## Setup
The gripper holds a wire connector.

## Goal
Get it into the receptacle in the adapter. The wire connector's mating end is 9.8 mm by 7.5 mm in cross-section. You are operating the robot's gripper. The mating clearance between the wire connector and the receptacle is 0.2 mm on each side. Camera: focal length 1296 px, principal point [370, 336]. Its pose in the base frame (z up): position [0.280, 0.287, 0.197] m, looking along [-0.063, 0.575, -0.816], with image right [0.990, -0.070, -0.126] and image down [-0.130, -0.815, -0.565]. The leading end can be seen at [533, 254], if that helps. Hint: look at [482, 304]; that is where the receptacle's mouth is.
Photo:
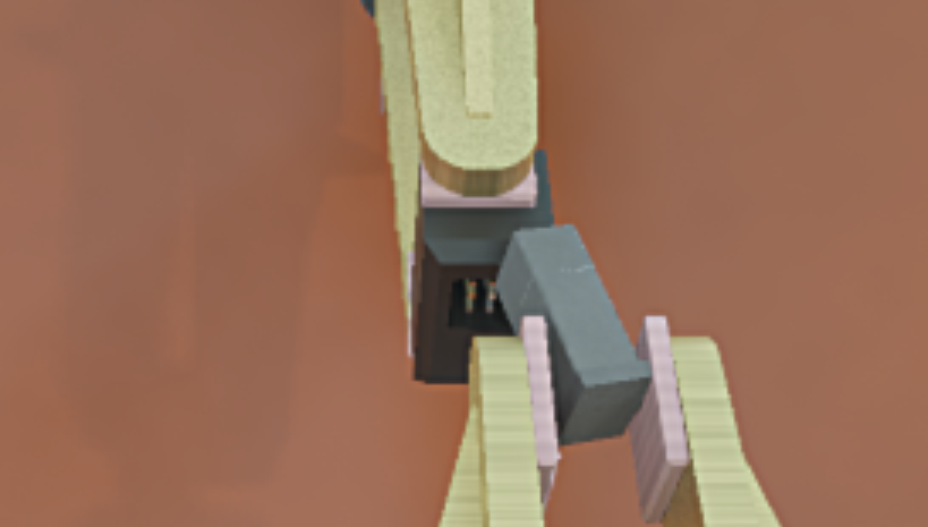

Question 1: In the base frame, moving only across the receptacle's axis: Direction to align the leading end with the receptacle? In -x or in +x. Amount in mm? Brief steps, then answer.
Move right ≈ -6.3 mm, along [1.00, -0.06, 0.01]
Move away from the camera ≈ 10.5 mm, along [0.01, 0.01, -1.00]
x: -6.3 × 1.0 + 10.5 × 0.01 = -6.2 mm
So: -x, 6.2 mm

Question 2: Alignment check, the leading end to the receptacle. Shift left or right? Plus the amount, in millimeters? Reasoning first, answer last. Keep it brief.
Leading end at [533, 254], receptacle at [482, 304]
Gap along the axis ≈ 1.3 mm
Pushed straight in, it lands at [532, 246]
Its miss has a component of 54.8 px right
Scale that way ≈ 8.66 px/mm
Offset = 54.8 / 8.66 = 6.3 mm
So: Left, 6.3 mm

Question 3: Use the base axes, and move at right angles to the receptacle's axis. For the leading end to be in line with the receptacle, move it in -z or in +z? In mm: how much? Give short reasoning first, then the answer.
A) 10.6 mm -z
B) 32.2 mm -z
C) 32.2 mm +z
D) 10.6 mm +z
Move right ≈ -6.3 mm, along [1.00, -0.06, 0.01]
Move away from the camera ≈ 10.5 mm, along [0.01, 0.01, -1.00]
z: -6.3 × 0.01 + 10.5 × -1.0 = -10.6 mm
So: A

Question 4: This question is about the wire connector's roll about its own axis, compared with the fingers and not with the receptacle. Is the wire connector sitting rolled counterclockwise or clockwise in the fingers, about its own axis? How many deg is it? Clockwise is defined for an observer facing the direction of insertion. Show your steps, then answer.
Across its leading end, its midline runs from [502, 258] to [563, 251]
Square in the fingers, that would run from [501, 261] to [564, 248]
So it's rolled about 8° clockwise
So: Clockwise, 8°

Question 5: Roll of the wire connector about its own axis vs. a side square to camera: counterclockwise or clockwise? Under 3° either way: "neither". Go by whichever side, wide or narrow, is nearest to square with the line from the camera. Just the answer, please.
Clockwise

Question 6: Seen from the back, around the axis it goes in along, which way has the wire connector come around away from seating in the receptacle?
Clockwise

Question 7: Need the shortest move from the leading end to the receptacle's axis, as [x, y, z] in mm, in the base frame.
[-6.2, 0.5, -10.5]

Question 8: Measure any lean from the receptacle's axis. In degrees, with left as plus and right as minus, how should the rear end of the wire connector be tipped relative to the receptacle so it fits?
+15°

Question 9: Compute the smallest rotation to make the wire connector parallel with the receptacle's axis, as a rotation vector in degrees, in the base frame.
[-1, 0, -15]

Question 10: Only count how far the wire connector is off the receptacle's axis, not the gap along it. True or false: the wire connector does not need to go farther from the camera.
False

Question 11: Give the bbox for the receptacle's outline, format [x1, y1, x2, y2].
[447, 279, 519, 329]

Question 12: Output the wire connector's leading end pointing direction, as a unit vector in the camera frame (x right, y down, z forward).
[-0.27, -0.79, 0.55]

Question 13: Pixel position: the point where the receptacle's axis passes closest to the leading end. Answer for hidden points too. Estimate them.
[483, 313]

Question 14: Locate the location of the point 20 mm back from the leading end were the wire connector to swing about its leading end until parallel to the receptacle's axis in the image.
[548, 407]
